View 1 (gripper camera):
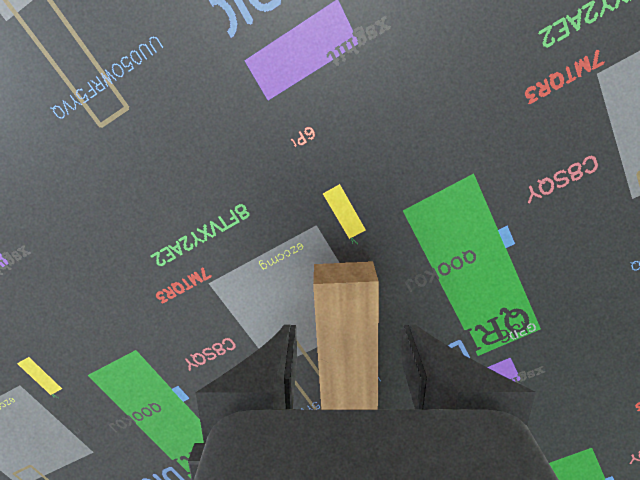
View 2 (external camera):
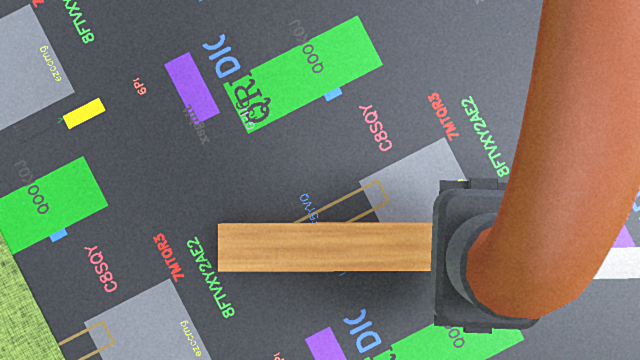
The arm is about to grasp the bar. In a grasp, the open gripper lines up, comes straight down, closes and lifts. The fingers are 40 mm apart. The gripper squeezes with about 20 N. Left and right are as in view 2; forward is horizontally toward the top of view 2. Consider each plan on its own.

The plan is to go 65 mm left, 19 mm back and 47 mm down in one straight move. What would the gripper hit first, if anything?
The bar

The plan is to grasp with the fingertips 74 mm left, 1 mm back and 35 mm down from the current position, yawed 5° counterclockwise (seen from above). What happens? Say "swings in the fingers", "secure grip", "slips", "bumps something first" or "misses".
misses

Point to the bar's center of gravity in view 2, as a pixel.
(340, 246)

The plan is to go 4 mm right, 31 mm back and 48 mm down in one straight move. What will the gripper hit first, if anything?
The bar

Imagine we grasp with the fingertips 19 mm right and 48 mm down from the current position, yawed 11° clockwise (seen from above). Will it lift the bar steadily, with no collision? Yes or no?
No

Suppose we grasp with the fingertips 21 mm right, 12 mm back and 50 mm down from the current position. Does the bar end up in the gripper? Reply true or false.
false
